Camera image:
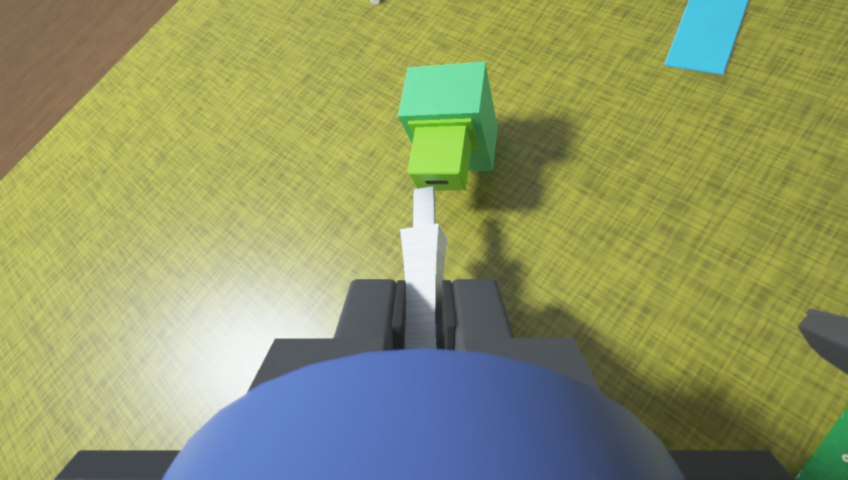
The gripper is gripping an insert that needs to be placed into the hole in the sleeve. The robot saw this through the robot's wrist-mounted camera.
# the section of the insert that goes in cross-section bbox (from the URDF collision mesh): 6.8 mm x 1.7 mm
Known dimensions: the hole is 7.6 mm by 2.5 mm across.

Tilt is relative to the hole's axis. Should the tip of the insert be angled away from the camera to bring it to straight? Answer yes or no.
no
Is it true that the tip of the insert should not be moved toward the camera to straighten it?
No
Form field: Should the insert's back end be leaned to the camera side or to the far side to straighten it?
The back end should be leaned 6° to the far side.
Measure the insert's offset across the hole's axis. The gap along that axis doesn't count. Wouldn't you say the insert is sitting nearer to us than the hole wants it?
No
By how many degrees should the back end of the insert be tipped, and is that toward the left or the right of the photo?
8°, toward the left.
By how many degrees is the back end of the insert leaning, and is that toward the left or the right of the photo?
8°, toward the right.
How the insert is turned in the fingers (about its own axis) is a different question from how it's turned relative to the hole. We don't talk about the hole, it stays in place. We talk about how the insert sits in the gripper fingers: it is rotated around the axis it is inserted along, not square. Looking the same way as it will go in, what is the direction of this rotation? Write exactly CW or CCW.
CCW
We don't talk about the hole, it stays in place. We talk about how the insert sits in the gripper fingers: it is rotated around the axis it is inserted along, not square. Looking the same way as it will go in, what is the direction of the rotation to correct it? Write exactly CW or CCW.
CW
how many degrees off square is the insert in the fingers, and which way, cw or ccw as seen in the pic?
18° ccw
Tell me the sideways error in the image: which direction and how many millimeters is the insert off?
Left, 3.5 mm
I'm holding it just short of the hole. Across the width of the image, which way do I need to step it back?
To the right.
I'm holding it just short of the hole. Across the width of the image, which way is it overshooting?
To the left.
